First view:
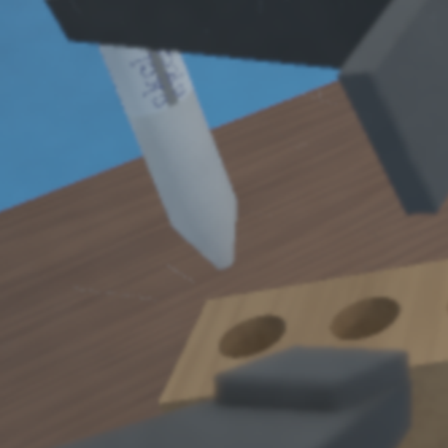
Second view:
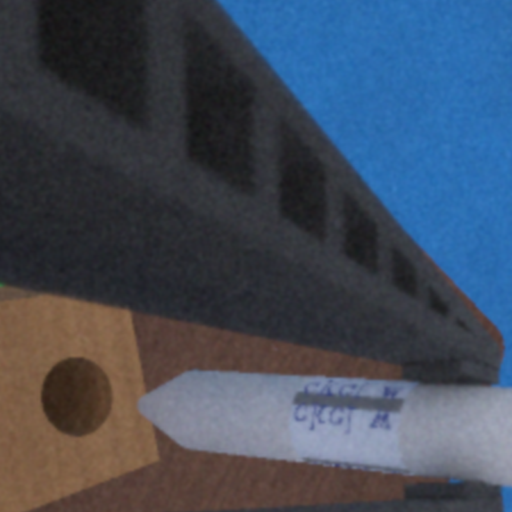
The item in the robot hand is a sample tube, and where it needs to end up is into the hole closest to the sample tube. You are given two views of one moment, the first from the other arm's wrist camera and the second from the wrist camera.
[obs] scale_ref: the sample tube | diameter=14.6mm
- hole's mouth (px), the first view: [252, 336]
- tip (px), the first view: [224, 263]
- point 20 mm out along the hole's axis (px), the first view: [222, 260]
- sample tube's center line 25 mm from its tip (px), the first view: [185, 164]
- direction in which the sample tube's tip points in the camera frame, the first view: [0.30, 0.87, 0.39]
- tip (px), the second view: [145, 405]
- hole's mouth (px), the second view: [78, 396]
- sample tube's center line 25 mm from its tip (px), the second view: [245, 414]
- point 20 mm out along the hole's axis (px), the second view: [149, 402]
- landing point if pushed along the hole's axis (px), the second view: [78, 399]
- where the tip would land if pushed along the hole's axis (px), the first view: [253, 334]

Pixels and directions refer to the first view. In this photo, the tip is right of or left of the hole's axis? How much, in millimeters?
0.3 mm right

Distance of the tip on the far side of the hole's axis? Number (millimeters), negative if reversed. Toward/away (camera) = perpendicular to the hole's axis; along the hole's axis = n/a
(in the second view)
0.1
